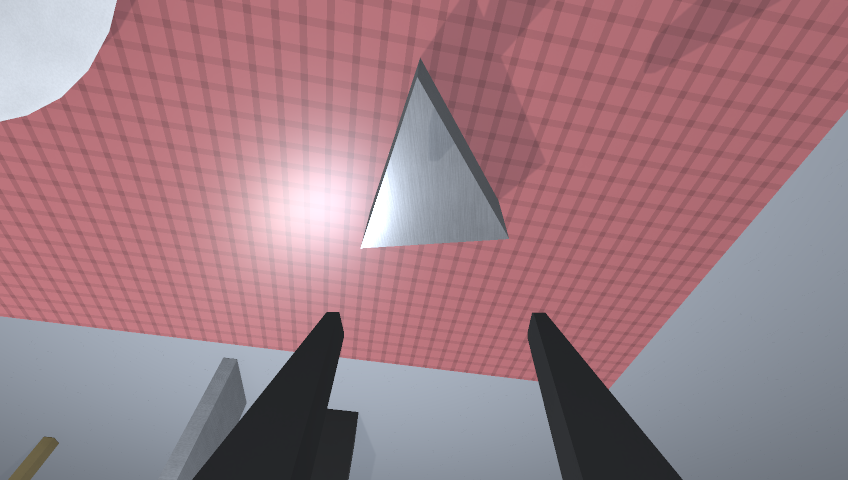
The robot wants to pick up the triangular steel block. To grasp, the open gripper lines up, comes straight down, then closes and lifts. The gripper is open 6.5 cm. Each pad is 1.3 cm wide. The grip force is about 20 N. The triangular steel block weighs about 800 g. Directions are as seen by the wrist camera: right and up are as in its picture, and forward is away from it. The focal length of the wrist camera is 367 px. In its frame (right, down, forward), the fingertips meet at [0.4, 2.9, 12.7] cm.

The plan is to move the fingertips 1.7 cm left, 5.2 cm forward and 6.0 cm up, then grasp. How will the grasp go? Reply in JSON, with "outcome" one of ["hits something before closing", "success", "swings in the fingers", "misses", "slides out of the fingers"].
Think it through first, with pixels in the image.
Open fingertips: [331, 176] and [464, 175]
Their height above the table: 1.7 cm
Way in: a finger hits the triangular steel block at [474, 183].
Answer: {"outcome": "hits something before closing"}
